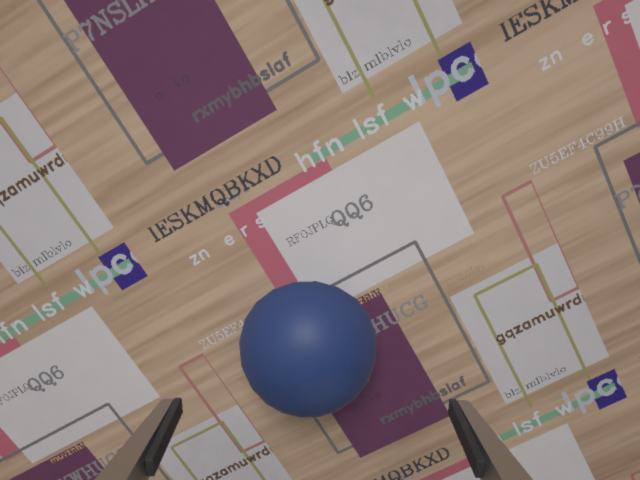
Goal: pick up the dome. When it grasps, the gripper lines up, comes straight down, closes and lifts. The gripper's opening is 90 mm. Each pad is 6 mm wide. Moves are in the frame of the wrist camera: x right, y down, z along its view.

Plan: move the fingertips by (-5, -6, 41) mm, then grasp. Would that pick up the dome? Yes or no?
Yes

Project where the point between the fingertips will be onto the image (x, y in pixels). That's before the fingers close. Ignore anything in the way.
(305, 357)

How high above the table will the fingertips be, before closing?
9 mm

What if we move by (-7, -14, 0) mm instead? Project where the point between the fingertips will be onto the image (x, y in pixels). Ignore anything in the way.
(294, 364)

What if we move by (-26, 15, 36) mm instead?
(253, 410)

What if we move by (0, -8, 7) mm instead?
(315, 375)
